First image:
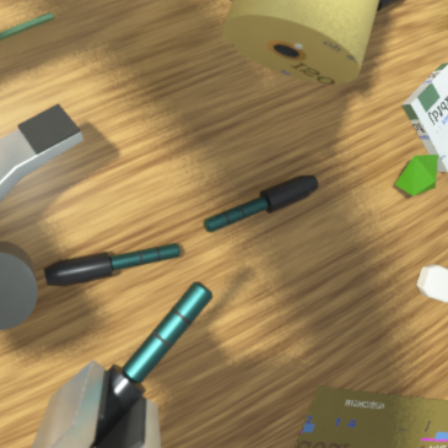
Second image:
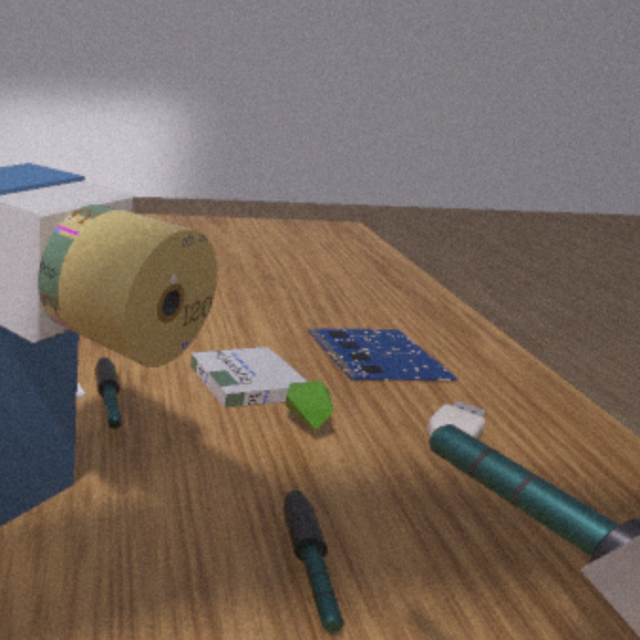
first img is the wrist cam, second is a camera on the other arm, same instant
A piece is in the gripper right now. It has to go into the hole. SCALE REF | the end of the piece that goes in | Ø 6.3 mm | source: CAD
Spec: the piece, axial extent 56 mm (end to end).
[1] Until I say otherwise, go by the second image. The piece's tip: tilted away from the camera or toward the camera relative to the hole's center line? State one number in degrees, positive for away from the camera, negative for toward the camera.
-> 18
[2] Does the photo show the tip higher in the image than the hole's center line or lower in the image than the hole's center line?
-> lower
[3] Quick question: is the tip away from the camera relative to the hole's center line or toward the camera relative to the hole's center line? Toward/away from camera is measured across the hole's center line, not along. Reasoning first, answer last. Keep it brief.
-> The second image: tip at [438, 435], hole at [171, 303]
The first image: tip at [205, 287], hole at [286, 50]
Let g be the gap along the axis, d the offset away from the second image's camera, and s the offset downward in the second image
s ≈ 4.9 mm
In the second image it looks 55.3 mm out along the axis: 0.83 g + 0.56 d - 0.01 s = 55.3
In the first image it looks 0.6 mm across the axis (right is positive): 0.63 d - 0.78 s = 0.6
Solving: g = 61.9 mm, d = 7.0 mm
So: away
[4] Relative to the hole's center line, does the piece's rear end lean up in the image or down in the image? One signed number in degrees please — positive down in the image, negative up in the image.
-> 10
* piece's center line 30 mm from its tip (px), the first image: [129, 377]
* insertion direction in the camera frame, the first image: [0.34, -0.94, 0.01]
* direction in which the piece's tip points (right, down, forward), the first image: [0.64, -0.76, 0.10]
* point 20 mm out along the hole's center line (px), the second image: [240, 330]
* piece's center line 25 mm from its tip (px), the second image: [579, 524]
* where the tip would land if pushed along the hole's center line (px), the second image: [177, 327]
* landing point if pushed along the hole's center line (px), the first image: [285, 62]
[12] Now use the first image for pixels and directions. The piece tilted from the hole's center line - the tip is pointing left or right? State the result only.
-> right
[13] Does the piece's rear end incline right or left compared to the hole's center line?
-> left
